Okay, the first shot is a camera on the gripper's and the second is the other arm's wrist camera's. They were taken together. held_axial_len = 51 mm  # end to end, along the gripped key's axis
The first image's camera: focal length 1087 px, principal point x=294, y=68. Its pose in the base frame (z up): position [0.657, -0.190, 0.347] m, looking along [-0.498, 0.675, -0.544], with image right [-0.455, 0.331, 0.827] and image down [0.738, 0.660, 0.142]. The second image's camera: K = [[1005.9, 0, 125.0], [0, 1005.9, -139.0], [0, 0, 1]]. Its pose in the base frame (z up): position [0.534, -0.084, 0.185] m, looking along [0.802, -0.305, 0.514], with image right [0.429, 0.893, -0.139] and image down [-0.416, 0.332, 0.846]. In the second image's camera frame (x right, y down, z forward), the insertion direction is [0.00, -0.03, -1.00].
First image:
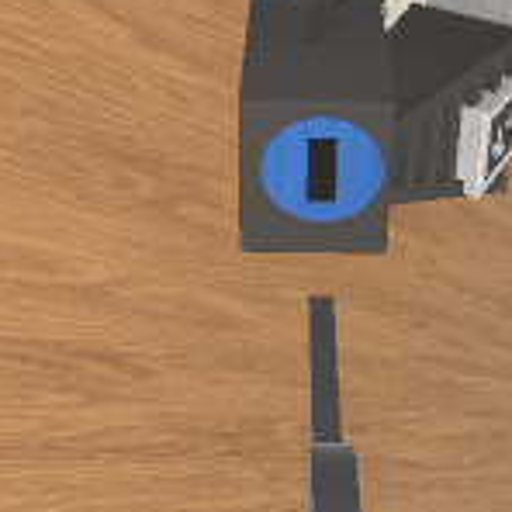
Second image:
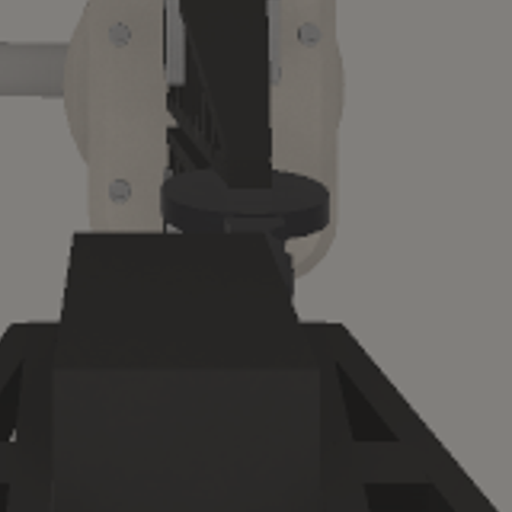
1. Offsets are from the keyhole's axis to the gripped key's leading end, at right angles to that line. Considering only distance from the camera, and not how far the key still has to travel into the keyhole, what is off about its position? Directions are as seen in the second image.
It is too far from the camera
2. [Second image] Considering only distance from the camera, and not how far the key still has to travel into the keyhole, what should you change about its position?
Move it closer to the camera
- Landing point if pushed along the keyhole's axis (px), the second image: x=289, y=319
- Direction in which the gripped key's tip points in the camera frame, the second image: [-0.01, -0.05, -1.00]
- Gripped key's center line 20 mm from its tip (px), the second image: x=259, y=240
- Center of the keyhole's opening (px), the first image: x=322, y=170
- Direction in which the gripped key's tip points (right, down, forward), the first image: [-0.01, -0.47, 0.88]
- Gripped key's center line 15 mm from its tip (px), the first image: x=323, y=400
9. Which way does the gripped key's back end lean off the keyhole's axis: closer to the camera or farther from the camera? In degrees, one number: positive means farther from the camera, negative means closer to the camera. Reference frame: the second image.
1
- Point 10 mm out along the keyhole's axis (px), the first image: x=323, y=222
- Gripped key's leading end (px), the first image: x=319, y=305
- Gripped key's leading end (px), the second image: x=281, y=298
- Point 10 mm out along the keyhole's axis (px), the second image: x=151, y=283
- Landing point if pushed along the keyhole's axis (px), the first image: x=319, y=273
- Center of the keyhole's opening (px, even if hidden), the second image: x=154, y=319
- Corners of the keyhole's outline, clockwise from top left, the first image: x=307, y=138, x=338, y=138, x=335, y=202, x=306, y=202
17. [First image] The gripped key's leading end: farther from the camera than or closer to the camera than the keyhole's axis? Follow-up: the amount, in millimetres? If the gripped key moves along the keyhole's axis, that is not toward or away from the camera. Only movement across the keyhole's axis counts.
14.8 mm farther
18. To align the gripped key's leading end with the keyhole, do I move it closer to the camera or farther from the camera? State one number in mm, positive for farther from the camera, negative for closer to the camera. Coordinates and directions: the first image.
-14.8
